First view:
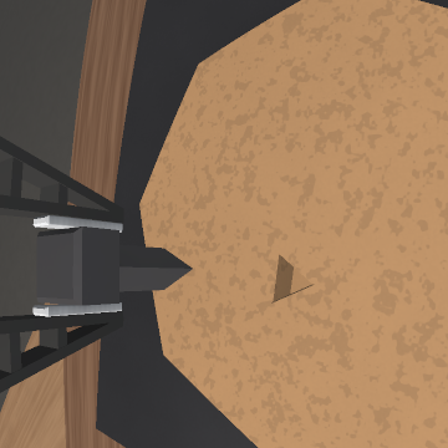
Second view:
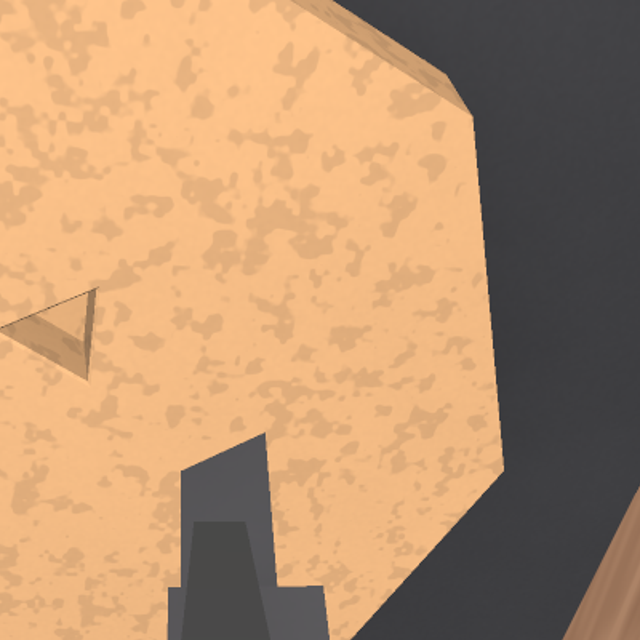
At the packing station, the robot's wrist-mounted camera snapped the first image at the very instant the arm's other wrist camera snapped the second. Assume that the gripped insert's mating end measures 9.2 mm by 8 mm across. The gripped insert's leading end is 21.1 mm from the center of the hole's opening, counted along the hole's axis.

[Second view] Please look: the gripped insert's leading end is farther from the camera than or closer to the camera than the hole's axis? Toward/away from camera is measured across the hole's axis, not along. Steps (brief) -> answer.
The second view: tip at (236, 469), hole at (60, 336)
The first view: tip at (174, 268), hole at (287, 279)
Let g be the gap along the axis, d the offset away from the second view's camera, and s the offset to the right in the second view
s ≈ 15.3 mm
In the second view it looks 13.2 mm out along the axis: 0.55 g + 0.83 d - 0.09 s = 13.2
In the first view it looks -2.2 mm across the axis (down is positive): -1.0 d + 0.09 s = -2.2
Solving: g = 21.1 mm, d = 3.6 mm
Answer: farther

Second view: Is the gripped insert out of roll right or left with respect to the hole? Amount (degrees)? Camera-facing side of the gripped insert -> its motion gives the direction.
8° left

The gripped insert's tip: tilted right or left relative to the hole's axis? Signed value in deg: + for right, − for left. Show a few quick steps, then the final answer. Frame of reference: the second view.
Tip at (236, 469)
10 mm back along its center line: (239, 538)
If it were straight, that would be at (251, 538)
The difference has a component of 12.3 px left
At about 11.03 px/mm, that's 12.3 / 11.03 = 1.1 mm
Its tail end leans asin(1.1 / 10) = 6° that way, so its tip points right
Answer: 6

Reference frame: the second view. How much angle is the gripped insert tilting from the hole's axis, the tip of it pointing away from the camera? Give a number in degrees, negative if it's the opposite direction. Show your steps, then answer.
If it were straight, the gripped insert would be seen about 40° from end-on
It's seen about 39° from end-on
Its tail end leans 40 - 39 = 1° closer to the camera, so its tip points farther from the camera
Answer: 1
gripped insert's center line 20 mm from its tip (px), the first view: (105, 267)
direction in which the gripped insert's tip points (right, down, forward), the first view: [0.54, 0.00, 0.84]
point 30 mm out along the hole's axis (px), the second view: (76, 526)
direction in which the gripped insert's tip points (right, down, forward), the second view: [-0.05, -0.71, 0.70]
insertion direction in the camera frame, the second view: [-0.17, -0.71, 0.68]
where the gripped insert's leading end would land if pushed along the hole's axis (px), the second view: (207, 345)
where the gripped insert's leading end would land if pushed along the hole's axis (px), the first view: (234, 270)

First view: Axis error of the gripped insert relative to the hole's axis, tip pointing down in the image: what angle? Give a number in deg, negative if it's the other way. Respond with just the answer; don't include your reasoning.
0
